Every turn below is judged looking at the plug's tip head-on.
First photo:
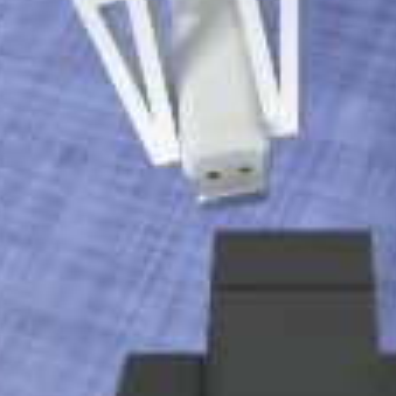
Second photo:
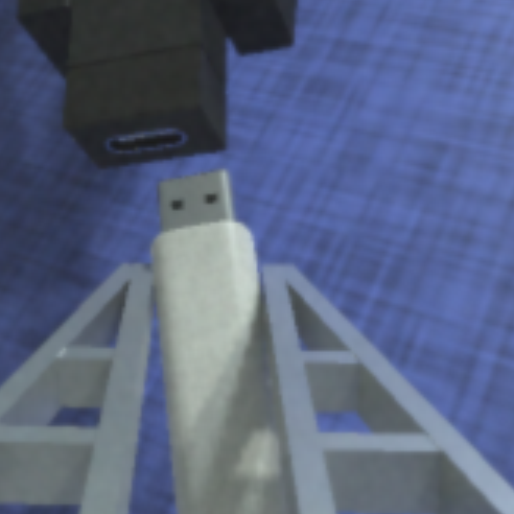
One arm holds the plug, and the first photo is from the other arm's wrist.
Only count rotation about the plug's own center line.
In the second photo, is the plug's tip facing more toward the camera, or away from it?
Away
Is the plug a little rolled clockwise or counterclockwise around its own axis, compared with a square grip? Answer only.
Clockwise
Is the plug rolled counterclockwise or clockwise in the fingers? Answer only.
Clockwise
